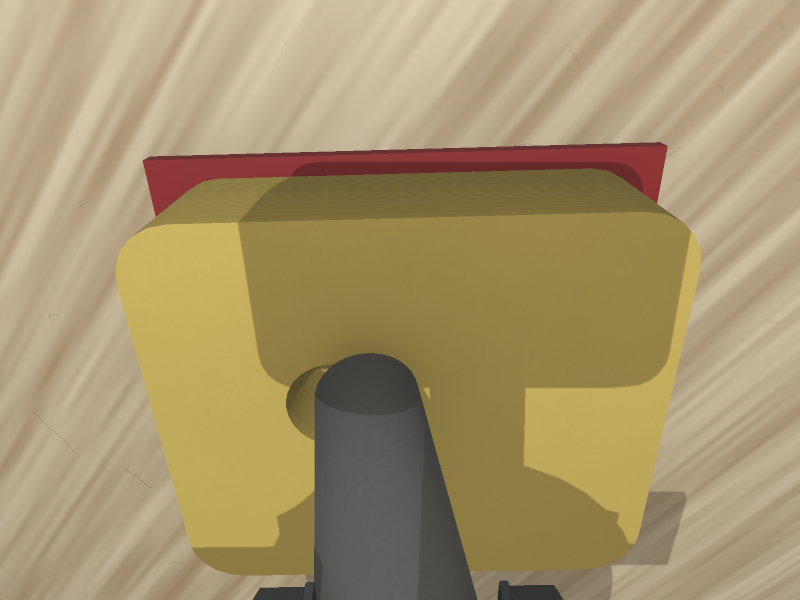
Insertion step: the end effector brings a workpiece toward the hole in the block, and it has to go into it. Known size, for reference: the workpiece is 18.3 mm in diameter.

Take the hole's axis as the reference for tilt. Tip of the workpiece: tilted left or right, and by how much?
Left by 8°
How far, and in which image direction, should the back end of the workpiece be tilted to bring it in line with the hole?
8° to the left
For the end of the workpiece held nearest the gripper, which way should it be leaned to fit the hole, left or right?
left
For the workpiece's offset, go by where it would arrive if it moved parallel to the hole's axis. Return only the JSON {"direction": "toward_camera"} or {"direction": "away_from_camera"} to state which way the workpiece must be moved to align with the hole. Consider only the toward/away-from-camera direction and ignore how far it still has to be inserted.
{"direction": "away_from_camera"}
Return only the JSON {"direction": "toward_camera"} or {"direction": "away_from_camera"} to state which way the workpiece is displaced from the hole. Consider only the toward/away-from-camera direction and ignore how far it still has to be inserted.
{"direction": "toward_camera"}
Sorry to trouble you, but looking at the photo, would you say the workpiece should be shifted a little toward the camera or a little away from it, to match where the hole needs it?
away
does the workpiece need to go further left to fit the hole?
yes
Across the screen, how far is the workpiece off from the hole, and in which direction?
5 mm to the right
